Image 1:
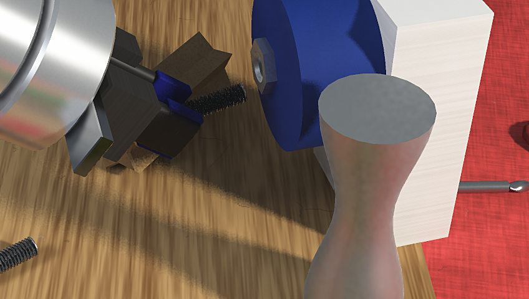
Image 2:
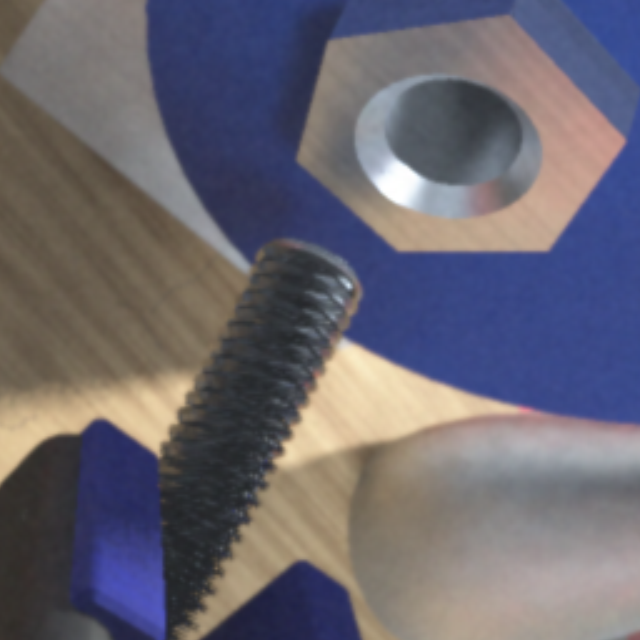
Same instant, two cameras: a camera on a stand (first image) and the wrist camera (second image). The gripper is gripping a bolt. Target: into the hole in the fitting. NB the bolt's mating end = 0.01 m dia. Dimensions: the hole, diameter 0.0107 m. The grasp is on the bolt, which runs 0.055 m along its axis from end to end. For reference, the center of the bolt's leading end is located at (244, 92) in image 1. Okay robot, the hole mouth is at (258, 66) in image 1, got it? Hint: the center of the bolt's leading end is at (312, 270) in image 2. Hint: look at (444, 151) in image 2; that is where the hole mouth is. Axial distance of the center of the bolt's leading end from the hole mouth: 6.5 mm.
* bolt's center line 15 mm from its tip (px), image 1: (213, 102)
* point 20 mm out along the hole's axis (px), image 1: (215, 73)
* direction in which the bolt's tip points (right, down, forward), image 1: [0.93, -0.33, 0.15]
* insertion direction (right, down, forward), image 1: [0.96, -0.16, 0.24]
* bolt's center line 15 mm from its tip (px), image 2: (238, 418)
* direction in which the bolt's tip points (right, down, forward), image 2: [0.46, -0.87, 0.20]
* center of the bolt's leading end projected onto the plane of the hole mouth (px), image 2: (336, 215)
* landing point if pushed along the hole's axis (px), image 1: (257, 89)
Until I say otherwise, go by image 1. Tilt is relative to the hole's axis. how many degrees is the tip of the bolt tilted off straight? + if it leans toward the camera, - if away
+4°
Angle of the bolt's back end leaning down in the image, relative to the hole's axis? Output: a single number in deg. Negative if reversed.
10
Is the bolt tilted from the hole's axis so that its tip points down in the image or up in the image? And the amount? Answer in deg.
up, 10°
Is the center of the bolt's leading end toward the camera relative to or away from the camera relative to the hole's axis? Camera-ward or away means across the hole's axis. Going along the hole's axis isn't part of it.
away
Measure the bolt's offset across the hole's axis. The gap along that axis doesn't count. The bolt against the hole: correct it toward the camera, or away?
toward the camera
